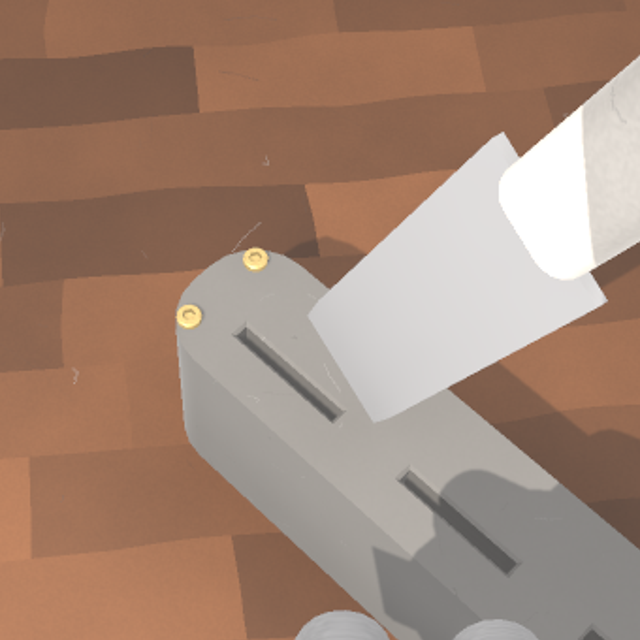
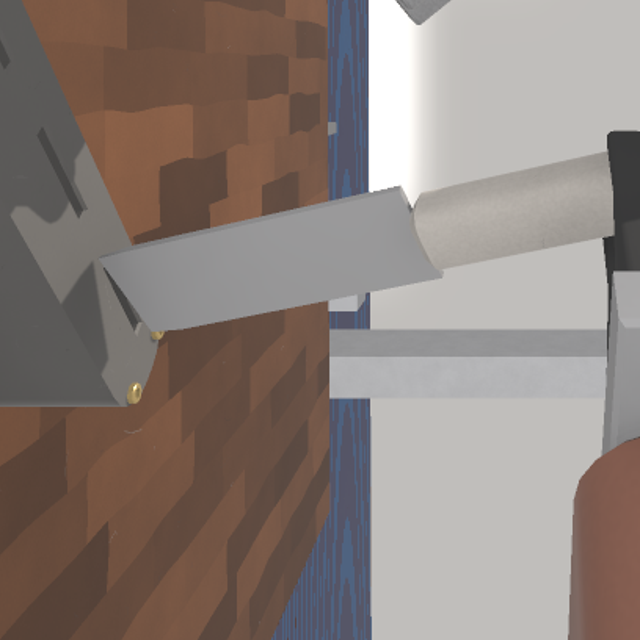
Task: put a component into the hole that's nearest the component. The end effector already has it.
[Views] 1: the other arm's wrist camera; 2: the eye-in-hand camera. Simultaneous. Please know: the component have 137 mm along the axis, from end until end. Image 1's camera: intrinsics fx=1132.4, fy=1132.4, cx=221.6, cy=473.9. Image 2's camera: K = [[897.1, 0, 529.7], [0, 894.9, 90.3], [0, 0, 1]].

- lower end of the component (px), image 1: (342, 368)
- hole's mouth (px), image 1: (288, 371)
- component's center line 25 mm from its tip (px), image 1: (396, 329)
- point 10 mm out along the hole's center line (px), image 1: (291, 345)
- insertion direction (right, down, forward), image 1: [0.01, 0.37, 0.93]
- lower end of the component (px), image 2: (126, 294)
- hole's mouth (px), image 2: (123, 296)
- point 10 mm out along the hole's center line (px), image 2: (166, 296)
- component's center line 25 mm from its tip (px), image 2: (223, 274)
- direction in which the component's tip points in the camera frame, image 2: [-0.94, 0.23, 0.23]
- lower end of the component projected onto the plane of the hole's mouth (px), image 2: (105, 294)
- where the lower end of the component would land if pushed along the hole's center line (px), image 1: (339, 380)

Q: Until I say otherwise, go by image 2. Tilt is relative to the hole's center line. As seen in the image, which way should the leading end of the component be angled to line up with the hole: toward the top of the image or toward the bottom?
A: top

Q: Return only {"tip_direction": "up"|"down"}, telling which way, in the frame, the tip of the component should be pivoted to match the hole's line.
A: {"tip_direction": "up"}

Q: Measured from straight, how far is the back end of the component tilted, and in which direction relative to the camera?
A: 16°, toward the camera

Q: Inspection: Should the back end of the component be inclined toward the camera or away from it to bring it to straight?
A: The back end should be inclined 16° away from the camera.

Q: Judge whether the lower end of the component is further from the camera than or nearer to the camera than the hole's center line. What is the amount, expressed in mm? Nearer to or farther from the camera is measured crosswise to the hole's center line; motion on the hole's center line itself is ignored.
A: 10 mm nearer

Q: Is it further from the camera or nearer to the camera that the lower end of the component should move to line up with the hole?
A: further

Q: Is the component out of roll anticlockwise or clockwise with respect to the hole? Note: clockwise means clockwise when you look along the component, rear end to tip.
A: clockwise

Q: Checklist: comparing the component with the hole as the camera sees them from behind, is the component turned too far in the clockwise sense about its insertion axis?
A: Yes
